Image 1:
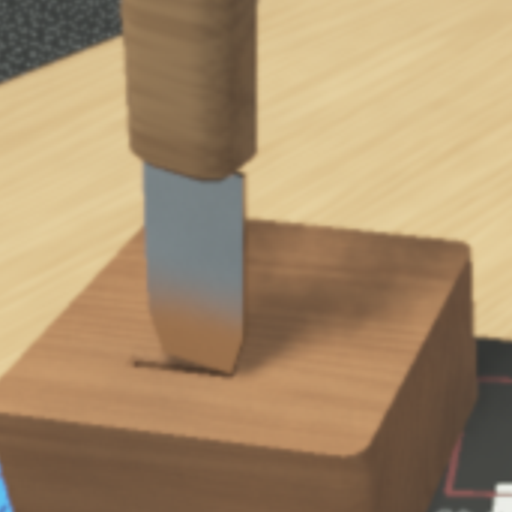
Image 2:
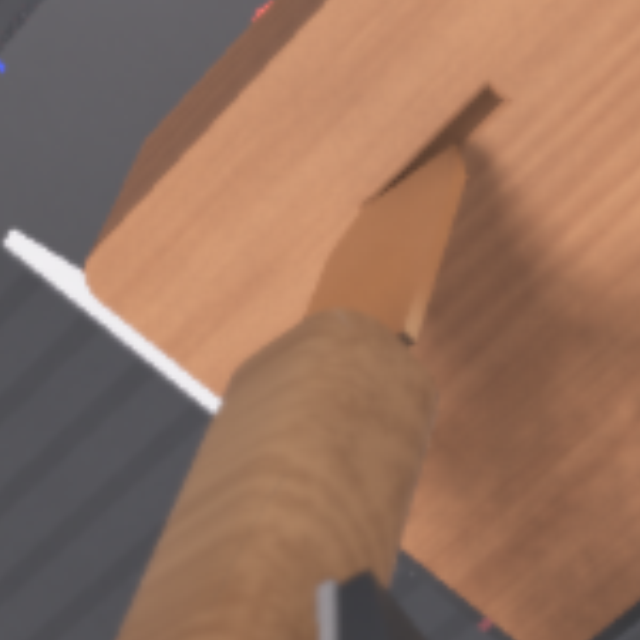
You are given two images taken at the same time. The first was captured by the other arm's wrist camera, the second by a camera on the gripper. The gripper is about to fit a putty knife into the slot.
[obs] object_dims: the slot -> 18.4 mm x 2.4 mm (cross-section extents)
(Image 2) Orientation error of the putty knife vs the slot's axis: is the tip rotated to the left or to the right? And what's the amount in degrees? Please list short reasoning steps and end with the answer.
Tip at [409, 179]
50 mm back along its center line: [309, 459]
If it were straight, that would be at [370, 415]
The difference has a component of 54.6 px to the left
At about 12.0 px/mm, that's 54.6 / 12.0 = 4.6 mm
Its tail end leans asin(4.6 / 50) = 5° that way, so its tip points to the right
Final answer: right, 5°

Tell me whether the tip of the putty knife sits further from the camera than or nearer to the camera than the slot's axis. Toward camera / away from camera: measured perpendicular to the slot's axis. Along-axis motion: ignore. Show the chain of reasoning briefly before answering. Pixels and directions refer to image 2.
Image 2: tip at [409, 179], slot at [434, 155]
Image 1: tip at [198, 361], slot at [182, 366]
Let g be the gap along the axis, d the offset away from image 2's camera, and s the offset to the right in image 2
s ≈ -2.2 mm
In image 2 it looks 2.8 mm out along the axis: 0.38 g + 0.92 d + 0.01 s = 2.8
In image 1 it looks 0.4 mm out along the axis: 0.85 g + 0.06 d + 0.52 s = 0.4
Solving: g = 1.6 mm, d = 2.4 mm
Final answer: further

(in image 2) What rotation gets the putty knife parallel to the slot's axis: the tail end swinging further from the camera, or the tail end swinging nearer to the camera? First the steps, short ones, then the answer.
Tip at [409, 179]
50 mm back along its center line: [309, 459]
If it were straight, that would be at [370, 415]
The difference has a component of 55.7 px further from the camera
At about 10.31 px/mm, that's 55.7 / 10.31 = 5.4 mm
Its tail end leans asin(5.4 / 50) = 6° that way, so its tip points nearer to the camera
Final answer: nearer

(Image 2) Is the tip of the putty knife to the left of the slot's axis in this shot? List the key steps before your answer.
Tip at [409, 179], slot at [434, 155]
Gap along the axis ≈ 1.6 mm
Pushed straight in, it lands at [410, 173]
Its miss has a component of 21.1 px to the left
Scale that way ≈ 9.55 px/mm
Offset = 21.1 / 9.55 = 2.2 mm
Final answer: yes

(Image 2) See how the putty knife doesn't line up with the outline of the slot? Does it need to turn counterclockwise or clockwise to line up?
counterclockwise

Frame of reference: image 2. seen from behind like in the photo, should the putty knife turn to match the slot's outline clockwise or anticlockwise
anticlockwise
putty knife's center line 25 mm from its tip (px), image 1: [195, 235]
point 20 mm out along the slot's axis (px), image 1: [164, 264]
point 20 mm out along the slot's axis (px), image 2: [423, 234]
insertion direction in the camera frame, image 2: [0.13, -0.46, 0.88]
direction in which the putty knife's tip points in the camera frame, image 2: [0.23, -0.54, 0.81]
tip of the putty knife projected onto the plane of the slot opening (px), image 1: [199, 369]
